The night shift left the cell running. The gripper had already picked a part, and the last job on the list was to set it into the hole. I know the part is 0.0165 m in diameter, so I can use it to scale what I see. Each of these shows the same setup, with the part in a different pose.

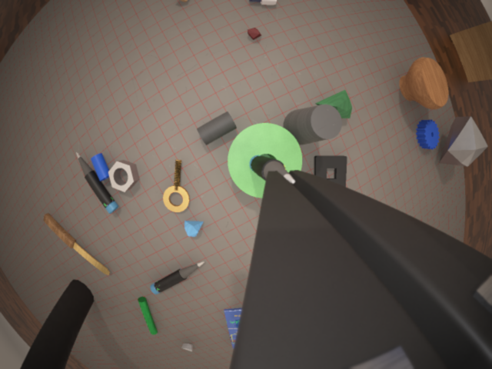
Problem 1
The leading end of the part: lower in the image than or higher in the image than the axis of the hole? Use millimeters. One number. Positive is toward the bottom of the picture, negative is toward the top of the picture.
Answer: -2.6

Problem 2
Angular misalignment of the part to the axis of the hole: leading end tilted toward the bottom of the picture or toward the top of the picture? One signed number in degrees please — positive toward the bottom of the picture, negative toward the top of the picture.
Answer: 0

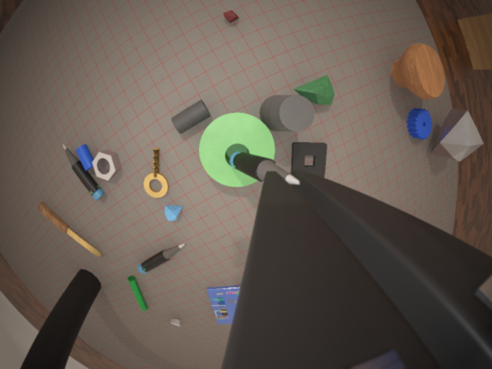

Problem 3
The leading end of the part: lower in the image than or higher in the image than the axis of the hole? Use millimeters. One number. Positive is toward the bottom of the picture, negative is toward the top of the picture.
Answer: 2.0

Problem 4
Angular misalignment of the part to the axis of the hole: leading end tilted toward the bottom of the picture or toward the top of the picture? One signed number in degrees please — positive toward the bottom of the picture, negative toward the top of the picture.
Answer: 5

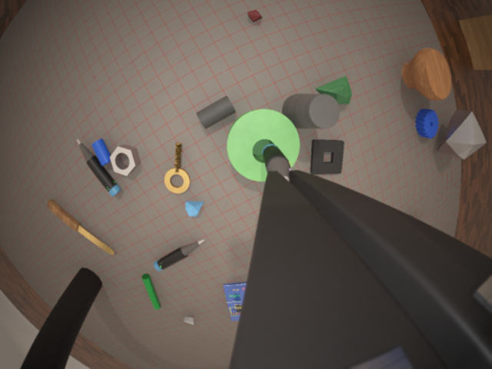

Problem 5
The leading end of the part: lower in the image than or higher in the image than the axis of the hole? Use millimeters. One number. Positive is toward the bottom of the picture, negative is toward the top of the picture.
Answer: -0.8

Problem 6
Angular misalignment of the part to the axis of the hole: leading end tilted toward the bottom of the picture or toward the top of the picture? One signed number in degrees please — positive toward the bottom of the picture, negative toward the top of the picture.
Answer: 1

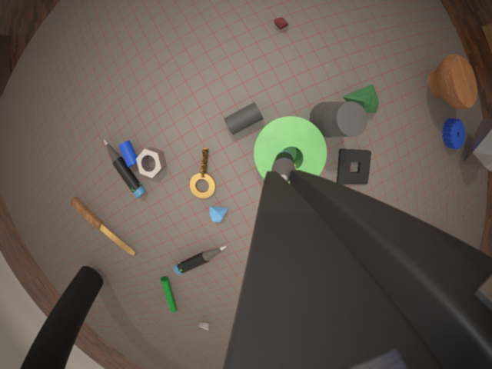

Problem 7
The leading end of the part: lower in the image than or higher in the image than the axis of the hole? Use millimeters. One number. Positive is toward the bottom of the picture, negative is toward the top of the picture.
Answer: -0.2

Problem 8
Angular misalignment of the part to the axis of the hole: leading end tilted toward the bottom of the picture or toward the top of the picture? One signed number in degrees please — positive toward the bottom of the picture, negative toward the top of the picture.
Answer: 3

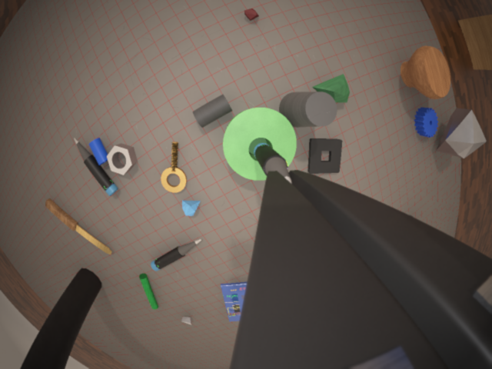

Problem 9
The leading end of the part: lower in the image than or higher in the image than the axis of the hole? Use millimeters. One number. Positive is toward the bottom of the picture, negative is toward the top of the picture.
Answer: 0.0

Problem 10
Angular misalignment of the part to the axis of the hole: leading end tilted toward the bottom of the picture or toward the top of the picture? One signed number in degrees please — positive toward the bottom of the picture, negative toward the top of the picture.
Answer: 0

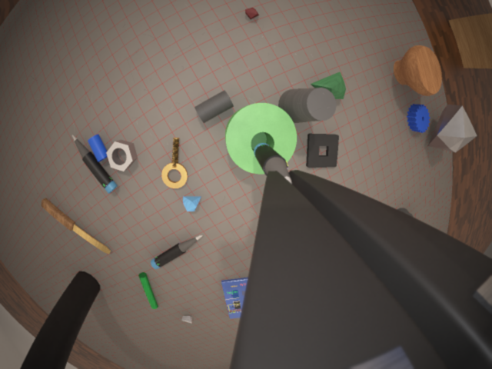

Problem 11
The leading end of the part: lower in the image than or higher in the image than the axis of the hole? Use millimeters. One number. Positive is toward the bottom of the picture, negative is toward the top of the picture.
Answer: 4.8

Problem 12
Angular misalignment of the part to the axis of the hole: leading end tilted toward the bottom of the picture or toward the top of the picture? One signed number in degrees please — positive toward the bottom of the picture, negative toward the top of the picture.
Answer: 0

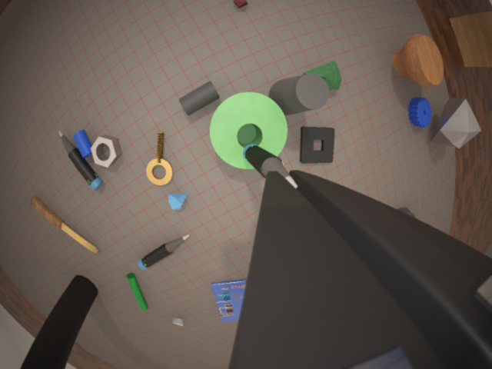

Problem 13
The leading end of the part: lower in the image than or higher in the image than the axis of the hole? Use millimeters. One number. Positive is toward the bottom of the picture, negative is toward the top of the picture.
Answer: 14.5

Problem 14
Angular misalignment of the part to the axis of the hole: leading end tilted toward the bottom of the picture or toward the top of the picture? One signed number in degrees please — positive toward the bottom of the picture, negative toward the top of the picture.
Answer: 0
